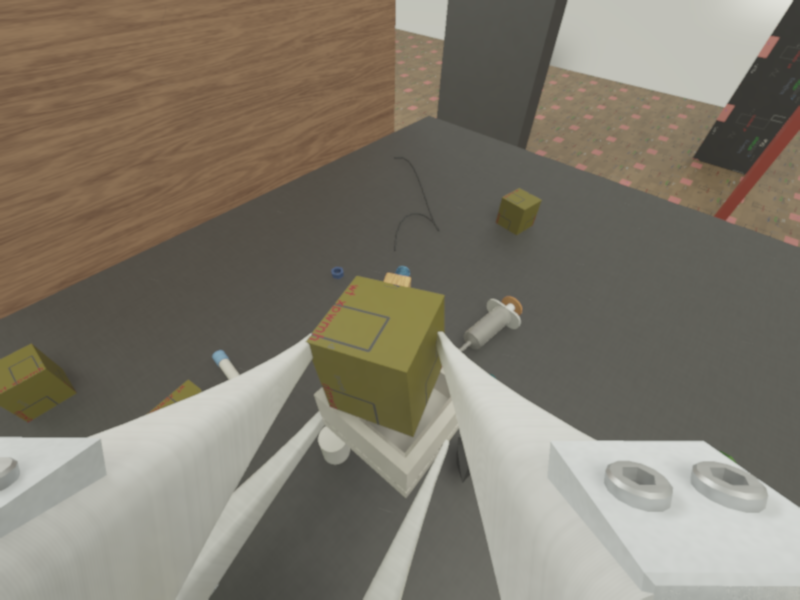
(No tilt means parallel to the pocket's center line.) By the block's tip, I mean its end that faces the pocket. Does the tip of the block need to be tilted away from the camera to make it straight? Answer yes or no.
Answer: yes
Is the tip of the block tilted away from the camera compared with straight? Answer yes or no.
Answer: no
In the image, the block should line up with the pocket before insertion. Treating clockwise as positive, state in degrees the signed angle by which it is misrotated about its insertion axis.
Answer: -17°
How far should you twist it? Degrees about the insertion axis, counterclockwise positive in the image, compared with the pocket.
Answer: -17
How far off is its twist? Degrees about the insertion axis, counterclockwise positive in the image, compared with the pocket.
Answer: +17
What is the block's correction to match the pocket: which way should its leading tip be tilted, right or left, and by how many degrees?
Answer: Left, 4 degrees
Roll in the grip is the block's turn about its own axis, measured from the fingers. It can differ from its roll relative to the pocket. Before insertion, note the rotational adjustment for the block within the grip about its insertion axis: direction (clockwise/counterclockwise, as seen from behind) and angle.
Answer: Counterclockwise, 23°
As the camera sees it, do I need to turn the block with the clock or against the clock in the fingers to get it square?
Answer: against
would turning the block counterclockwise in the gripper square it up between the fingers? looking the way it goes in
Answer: yes
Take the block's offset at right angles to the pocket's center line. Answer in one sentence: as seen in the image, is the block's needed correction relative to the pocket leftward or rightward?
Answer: Its needed correction is rightward.
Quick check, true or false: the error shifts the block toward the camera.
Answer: True
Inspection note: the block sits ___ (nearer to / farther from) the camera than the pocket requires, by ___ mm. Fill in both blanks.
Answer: Nearer to, 4.5 mm
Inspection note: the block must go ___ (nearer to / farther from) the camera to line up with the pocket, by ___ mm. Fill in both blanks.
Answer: Farther from, 4.5 mm
